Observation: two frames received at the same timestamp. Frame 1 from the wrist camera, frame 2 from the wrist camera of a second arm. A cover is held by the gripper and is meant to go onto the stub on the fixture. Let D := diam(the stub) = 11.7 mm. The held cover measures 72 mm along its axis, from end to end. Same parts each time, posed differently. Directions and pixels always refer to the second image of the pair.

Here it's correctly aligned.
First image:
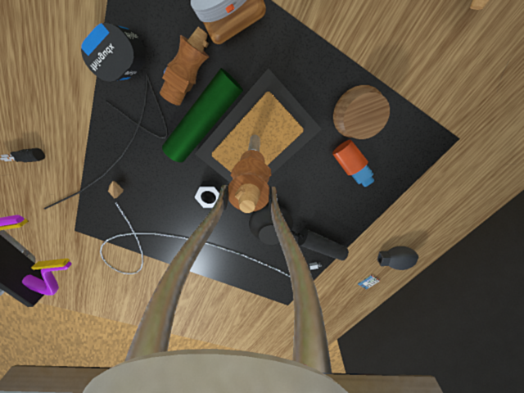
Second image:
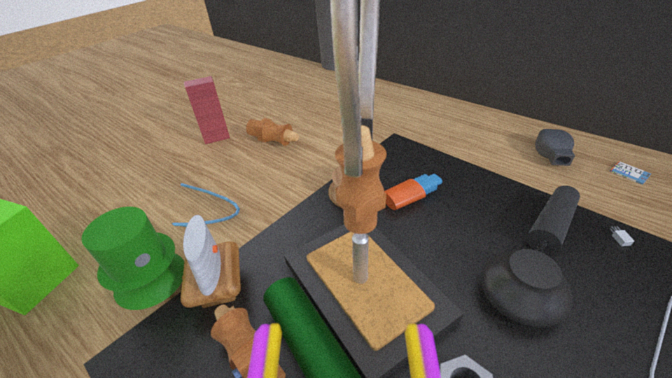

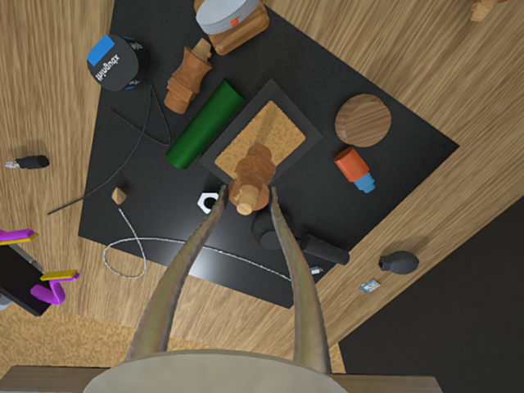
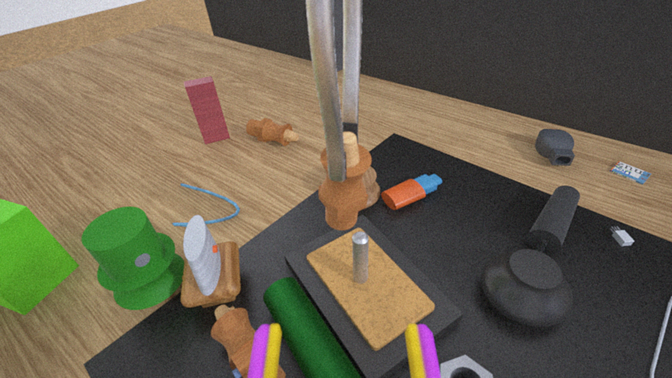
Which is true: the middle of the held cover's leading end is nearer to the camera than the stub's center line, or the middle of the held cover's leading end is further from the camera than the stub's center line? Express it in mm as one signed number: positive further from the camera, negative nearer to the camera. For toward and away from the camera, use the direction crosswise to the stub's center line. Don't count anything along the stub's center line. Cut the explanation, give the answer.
6.0
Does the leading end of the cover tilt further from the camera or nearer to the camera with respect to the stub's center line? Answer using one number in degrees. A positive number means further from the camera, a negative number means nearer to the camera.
8
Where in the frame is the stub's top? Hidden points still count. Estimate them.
(360, 235)
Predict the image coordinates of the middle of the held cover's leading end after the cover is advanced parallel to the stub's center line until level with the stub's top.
(341, 229)

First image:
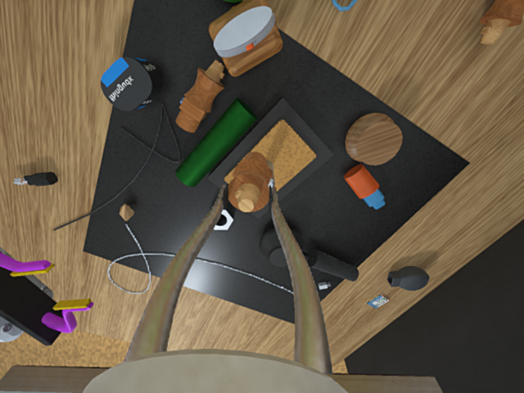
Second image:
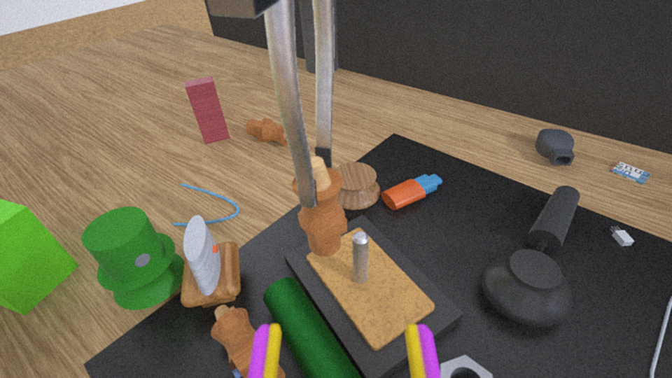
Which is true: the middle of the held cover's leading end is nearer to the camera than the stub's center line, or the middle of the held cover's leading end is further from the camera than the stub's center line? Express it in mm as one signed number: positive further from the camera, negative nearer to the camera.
-7.2
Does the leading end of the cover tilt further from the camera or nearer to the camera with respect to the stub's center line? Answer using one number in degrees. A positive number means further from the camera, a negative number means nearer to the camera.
2
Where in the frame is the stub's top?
(360, 235)
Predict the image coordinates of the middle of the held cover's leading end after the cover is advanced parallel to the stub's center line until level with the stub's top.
(325, 245)

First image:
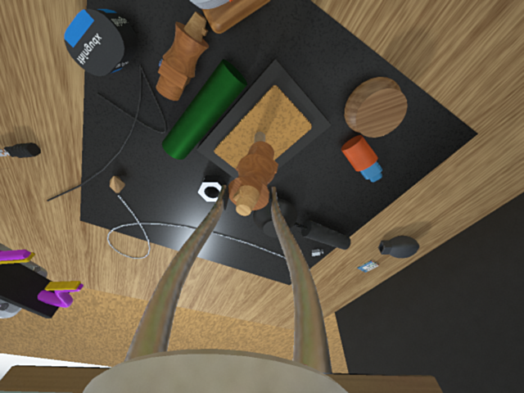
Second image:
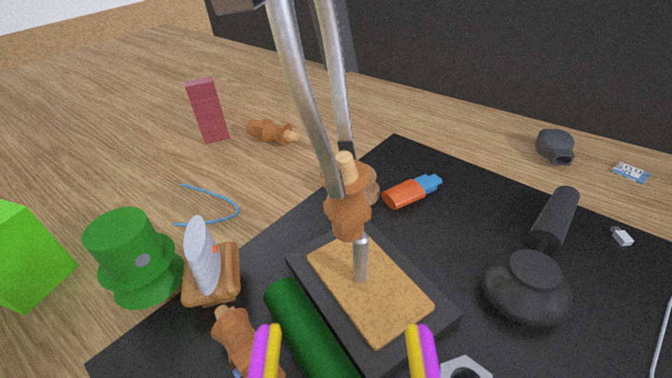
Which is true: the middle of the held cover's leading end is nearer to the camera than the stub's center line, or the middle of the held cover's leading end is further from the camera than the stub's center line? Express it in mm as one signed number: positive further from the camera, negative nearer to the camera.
4.5
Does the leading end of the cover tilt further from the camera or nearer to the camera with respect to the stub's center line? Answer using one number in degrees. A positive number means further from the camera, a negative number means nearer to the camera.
8
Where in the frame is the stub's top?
(360, 235)
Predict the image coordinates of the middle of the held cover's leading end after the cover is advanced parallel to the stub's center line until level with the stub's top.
(348, 231)

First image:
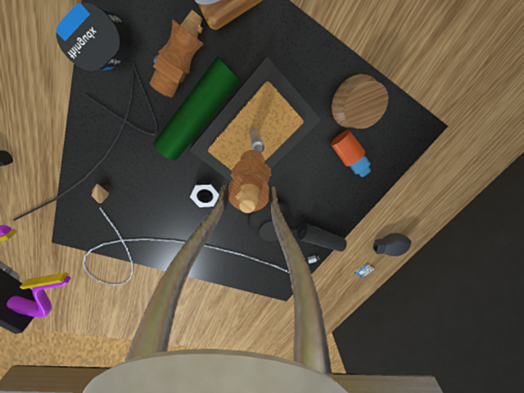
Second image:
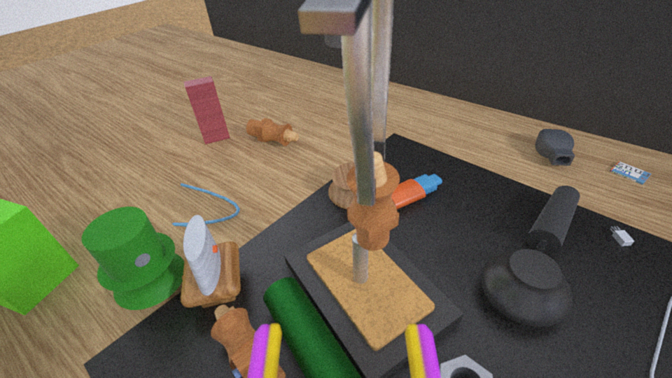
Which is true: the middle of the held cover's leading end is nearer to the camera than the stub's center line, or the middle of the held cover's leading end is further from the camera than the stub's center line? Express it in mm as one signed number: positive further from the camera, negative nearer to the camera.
-7.1
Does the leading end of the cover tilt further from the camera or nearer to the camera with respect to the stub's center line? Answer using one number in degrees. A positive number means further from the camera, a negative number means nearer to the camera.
6
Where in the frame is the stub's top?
(360, 235)
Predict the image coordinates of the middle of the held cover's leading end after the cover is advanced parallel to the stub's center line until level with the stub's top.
(372, 244)
